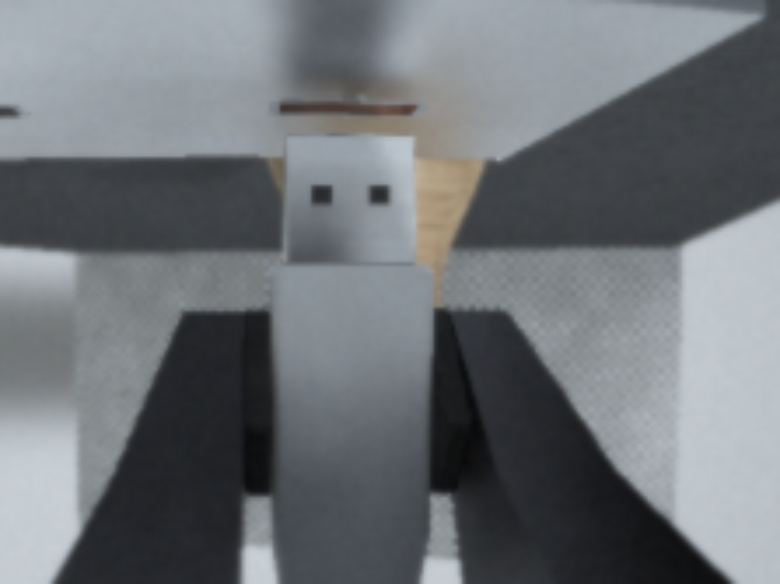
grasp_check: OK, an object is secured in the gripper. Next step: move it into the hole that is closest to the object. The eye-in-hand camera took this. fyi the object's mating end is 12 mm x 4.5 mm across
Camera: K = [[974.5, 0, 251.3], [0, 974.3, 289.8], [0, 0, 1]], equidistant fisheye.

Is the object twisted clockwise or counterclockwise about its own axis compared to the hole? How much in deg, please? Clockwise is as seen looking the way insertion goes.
0°
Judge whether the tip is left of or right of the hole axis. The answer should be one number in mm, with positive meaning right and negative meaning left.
0.0
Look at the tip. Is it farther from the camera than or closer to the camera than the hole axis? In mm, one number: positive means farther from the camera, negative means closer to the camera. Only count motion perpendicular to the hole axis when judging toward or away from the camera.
0.3
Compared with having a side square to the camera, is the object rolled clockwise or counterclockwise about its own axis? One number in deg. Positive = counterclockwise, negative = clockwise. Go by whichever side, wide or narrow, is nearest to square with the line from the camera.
-6
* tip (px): [347, 137]
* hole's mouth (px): [347, 108]
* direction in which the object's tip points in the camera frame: [0.00, -1.00, 0.01]
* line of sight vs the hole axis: 79°
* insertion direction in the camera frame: [0.00, -1.00, 0.01]
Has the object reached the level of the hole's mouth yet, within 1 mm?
no
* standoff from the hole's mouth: 2.6 mm
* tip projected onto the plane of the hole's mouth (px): [347, 109]
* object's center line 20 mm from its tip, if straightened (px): [347, 351]
